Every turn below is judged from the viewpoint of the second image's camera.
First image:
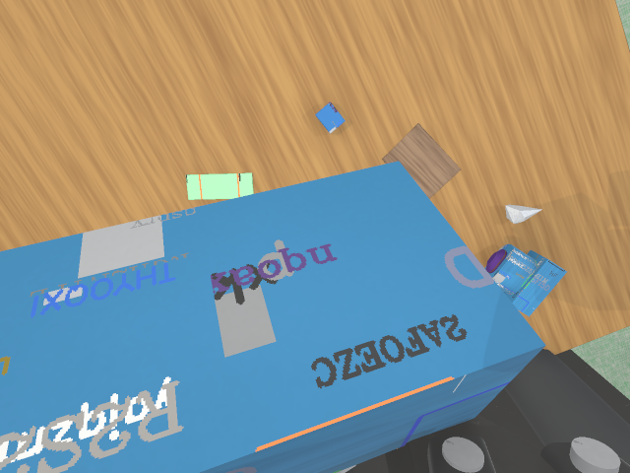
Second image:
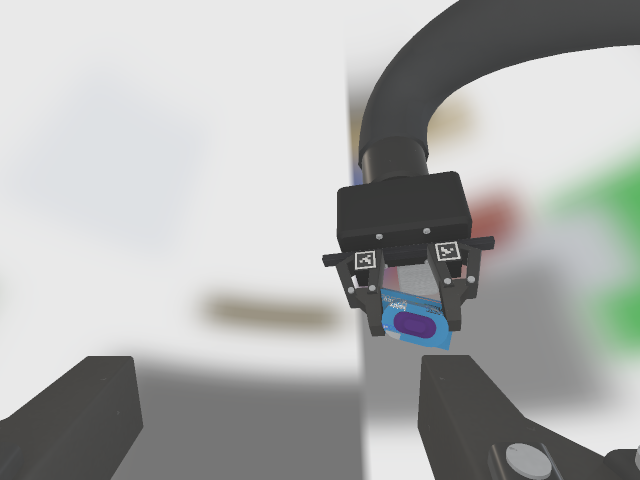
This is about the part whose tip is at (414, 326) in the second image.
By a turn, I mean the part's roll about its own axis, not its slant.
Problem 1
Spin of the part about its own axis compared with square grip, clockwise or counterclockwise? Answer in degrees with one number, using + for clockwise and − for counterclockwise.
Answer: 19

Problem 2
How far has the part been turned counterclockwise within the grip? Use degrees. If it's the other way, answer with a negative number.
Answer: -19
